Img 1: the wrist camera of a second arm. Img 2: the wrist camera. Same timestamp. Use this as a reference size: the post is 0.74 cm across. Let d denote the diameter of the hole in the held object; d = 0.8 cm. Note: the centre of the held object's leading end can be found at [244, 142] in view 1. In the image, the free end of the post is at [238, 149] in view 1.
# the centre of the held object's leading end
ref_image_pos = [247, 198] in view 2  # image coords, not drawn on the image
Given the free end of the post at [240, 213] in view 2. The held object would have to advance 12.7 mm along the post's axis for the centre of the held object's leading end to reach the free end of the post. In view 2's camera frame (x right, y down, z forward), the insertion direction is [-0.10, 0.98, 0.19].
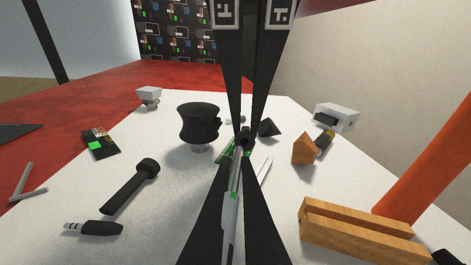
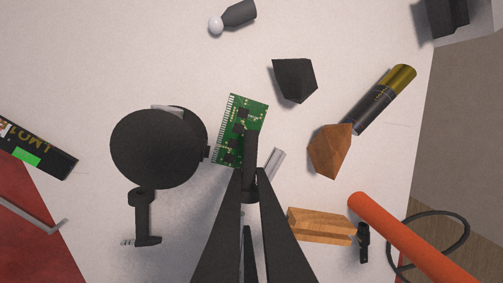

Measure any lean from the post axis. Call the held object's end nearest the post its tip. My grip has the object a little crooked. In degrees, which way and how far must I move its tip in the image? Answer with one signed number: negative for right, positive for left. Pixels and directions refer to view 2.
2°
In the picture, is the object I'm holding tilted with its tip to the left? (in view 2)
No
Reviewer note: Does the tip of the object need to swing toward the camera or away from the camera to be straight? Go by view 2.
The tip needs to swing 8° away from the camera.
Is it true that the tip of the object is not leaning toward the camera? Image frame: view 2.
No
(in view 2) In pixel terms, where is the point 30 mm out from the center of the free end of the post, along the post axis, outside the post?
[243, 175]
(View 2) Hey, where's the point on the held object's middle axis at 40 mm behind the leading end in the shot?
[250, 143]
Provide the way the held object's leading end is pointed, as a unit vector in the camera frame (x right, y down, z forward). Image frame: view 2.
[-0.06, 1.00, 0.05]
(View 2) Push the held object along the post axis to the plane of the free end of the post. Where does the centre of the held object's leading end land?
[245, 214]
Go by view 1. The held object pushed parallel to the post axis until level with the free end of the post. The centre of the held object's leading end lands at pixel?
[243, 149]
